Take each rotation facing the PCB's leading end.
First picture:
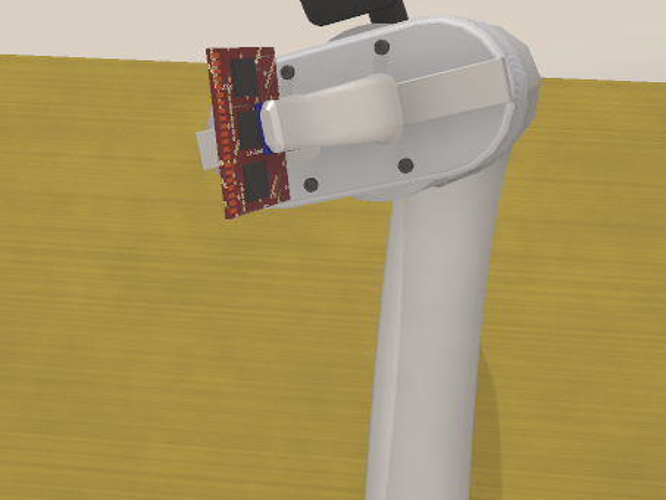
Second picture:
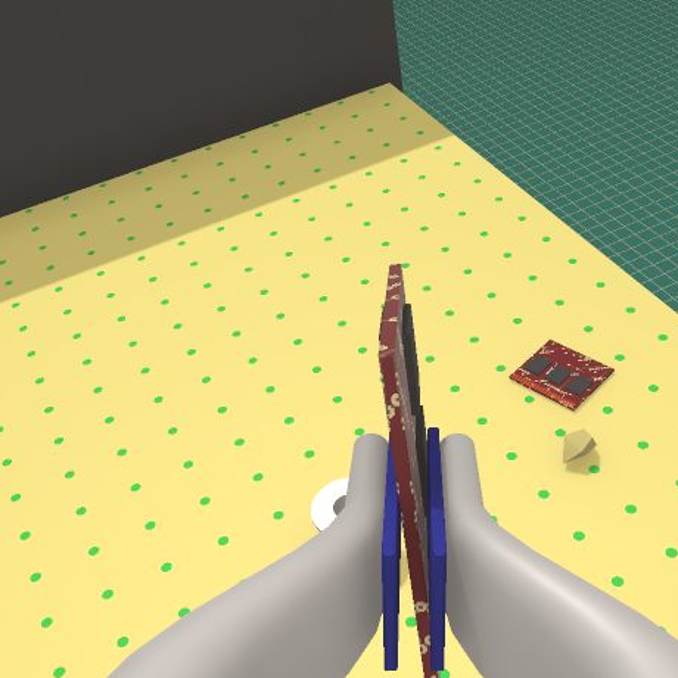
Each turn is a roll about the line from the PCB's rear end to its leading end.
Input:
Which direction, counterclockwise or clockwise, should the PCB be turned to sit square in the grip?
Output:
counterclockwise
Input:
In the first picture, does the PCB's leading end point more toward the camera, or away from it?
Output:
toward
